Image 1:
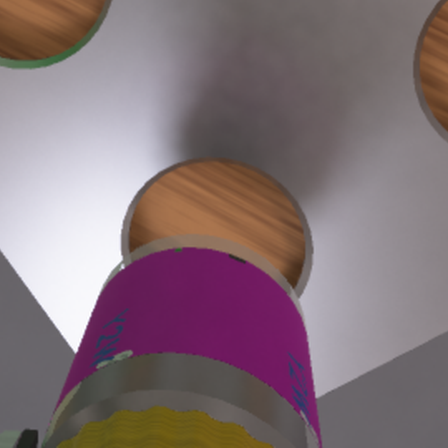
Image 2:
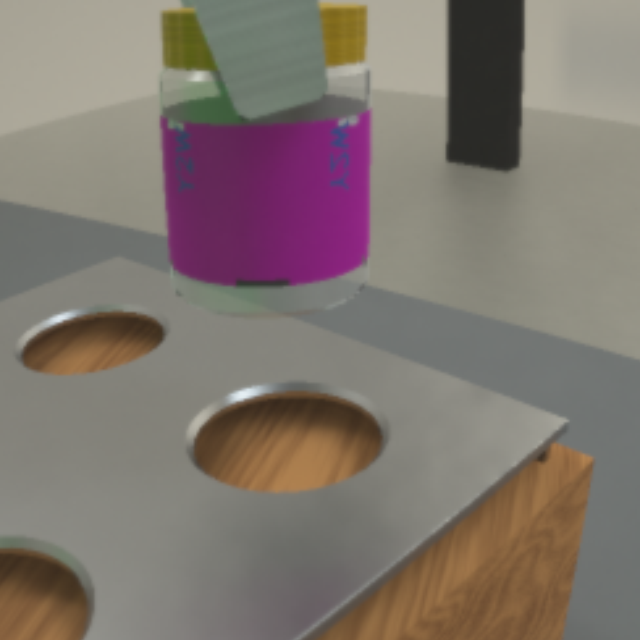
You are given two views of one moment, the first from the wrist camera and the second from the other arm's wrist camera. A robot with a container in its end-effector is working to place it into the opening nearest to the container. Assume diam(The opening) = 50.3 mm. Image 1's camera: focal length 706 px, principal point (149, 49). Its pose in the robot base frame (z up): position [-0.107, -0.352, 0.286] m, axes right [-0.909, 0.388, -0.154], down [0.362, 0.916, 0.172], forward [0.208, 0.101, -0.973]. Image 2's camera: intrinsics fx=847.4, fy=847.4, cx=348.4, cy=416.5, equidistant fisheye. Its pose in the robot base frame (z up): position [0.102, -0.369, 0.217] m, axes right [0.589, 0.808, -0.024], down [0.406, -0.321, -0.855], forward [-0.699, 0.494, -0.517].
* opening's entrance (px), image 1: (214, 249)
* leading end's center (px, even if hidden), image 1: (198, 327)
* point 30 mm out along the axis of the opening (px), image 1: (206, 305)
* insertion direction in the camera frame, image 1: [0.15, -0.17, 0.97]
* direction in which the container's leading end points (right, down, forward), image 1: [0.14, -0.21, 0.97]
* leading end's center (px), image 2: (269, 283)
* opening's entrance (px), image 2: (287, 431)
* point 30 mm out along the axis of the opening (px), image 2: (279, 328)
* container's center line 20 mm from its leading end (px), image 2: (267, 203)
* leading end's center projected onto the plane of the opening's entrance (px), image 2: (280, 434)
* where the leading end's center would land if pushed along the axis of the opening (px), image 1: (211, 243)
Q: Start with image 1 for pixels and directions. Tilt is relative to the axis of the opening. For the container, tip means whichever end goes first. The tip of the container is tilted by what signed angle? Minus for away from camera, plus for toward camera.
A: +2°
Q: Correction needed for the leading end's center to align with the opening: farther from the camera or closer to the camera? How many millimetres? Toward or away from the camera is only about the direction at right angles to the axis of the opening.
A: 1.7 mm farther
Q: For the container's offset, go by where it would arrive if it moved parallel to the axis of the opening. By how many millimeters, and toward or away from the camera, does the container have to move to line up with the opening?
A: 1.7 mm away from the camera.
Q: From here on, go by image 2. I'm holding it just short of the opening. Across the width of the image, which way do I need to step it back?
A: To the right.
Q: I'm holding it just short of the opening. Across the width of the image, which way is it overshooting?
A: To the left.
